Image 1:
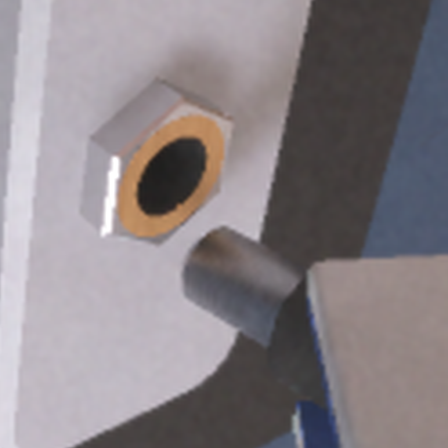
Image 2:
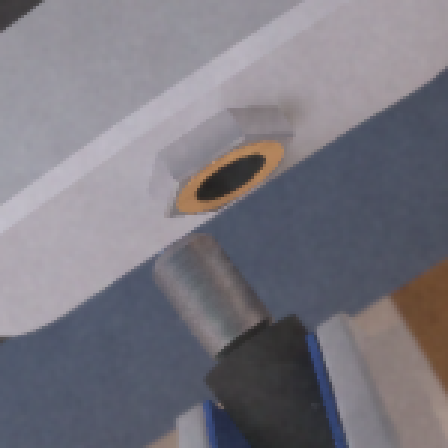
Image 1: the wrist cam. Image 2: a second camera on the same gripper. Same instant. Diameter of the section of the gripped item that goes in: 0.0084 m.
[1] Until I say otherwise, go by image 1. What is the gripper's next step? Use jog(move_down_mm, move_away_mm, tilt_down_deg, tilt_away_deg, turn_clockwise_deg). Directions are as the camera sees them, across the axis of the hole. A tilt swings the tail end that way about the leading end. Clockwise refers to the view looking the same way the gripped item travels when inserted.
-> jog(-4.6, -9.6, 8, -1, 0)
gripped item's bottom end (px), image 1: (201, 259)
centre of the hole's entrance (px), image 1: (172, 176)
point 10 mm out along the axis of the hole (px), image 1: (242, 231)
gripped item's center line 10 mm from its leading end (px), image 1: (277, 303)
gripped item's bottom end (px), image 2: (176, 248)
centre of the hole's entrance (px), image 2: (230, 177)
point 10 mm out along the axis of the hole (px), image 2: (276, 253)
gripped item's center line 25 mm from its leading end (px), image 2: (307, 427)
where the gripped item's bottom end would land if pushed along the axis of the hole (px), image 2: (167, 232)
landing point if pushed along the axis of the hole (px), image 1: (186, 247)
